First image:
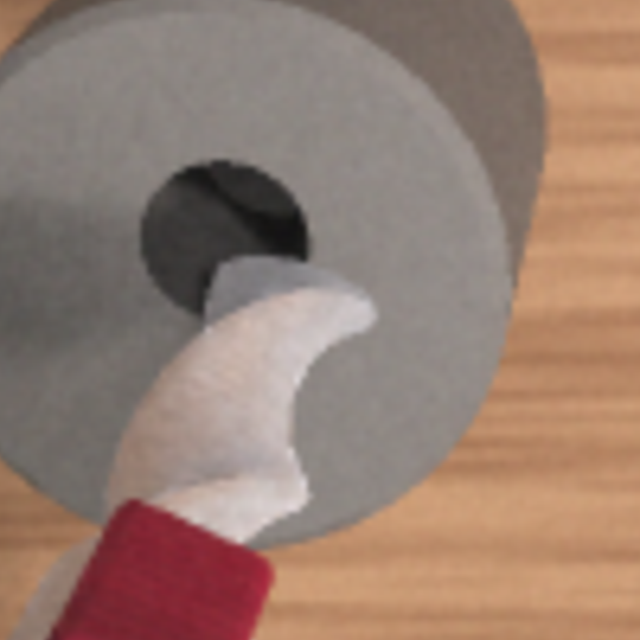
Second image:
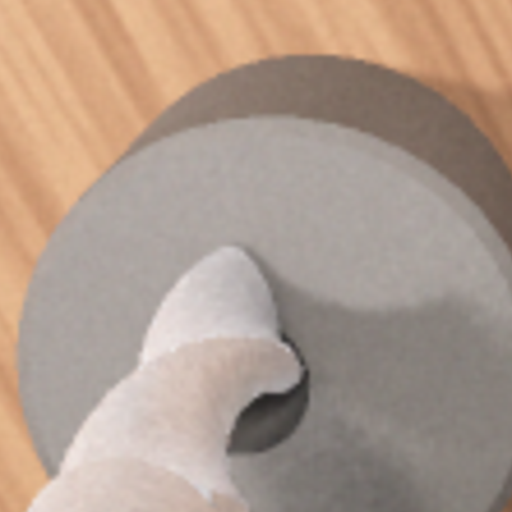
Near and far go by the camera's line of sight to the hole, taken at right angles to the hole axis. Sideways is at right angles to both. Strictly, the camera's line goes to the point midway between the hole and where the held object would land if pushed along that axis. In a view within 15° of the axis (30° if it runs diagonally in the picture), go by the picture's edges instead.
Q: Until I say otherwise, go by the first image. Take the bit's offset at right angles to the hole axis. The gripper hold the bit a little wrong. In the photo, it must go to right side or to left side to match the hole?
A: Left side
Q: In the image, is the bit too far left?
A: No
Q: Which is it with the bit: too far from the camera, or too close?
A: Too far from the camera, 1.2 mm.
